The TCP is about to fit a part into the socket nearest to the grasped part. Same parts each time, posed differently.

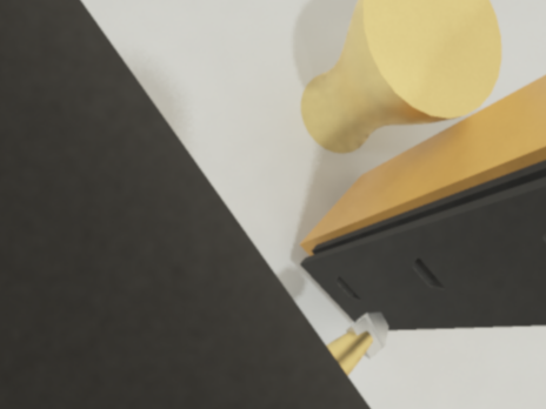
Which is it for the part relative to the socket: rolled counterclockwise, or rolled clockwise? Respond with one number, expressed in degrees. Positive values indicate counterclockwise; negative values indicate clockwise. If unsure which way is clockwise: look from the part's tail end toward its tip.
-10
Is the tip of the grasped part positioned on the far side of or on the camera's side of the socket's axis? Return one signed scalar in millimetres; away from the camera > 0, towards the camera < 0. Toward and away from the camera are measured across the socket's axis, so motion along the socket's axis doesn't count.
4.4
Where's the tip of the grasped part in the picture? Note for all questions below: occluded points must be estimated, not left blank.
(382, 319)
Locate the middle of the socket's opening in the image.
(426, 274)
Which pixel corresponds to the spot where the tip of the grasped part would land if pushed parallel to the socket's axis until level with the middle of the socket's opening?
(415, 277)
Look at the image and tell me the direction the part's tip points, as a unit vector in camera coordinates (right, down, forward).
[0.72, -0.62, 0.32]

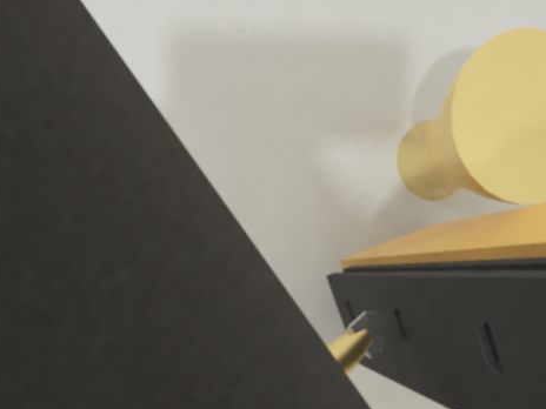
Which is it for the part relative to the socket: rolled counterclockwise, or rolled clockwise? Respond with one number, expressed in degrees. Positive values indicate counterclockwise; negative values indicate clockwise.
0
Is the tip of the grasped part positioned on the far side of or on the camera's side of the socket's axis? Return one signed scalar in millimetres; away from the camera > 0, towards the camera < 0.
-1.7
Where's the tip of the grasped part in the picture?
(382, 319)
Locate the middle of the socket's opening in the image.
(400, 326)
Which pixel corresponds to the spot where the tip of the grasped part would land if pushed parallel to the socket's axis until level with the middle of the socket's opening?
(396, 313)
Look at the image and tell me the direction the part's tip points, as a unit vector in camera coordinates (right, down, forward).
[0.72, -0.62, 0.32]

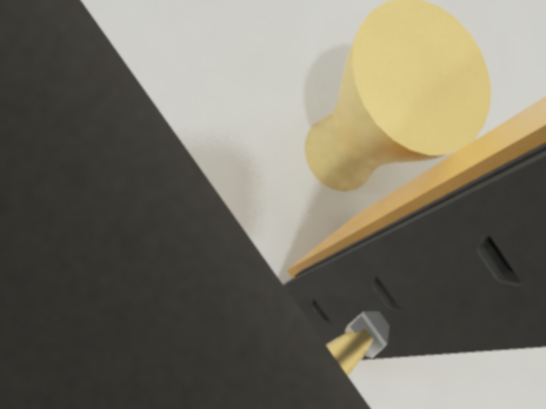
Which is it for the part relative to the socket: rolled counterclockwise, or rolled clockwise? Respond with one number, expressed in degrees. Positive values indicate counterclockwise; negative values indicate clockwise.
-1
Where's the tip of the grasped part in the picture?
(382, 319)
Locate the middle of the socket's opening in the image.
(384, 295)
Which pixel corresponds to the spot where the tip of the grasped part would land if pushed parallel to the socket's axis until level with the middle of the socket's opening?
(393, 308)
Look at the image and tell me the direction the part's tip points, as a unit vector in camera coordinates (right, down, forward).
[0.72, -0.62, 0.32]

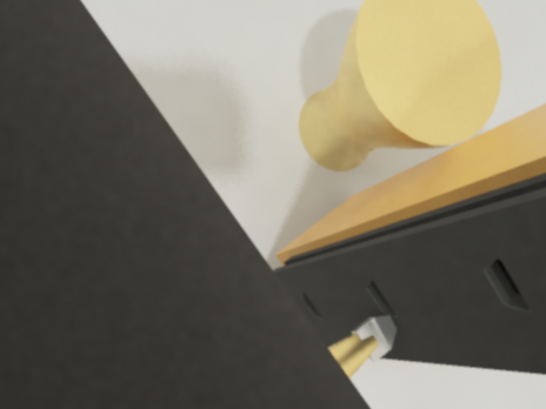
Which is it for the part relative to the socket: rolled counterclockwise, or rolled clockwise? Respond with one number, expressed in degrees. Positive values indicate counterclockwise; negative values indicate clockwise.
-16
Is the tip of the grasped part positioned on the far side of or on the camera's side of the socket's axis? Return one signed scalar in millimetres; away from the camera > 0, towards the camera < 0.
2.6
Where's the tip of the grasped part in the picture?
(391, 321)
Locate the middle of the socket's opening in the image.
(379, 299)
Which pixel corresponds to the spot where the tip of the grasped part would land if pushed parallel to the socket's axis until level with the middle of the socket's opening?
(392, 320)
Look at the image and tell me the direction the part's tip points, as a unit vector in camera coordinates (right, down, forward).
[0.78, -0.60, 0.16]
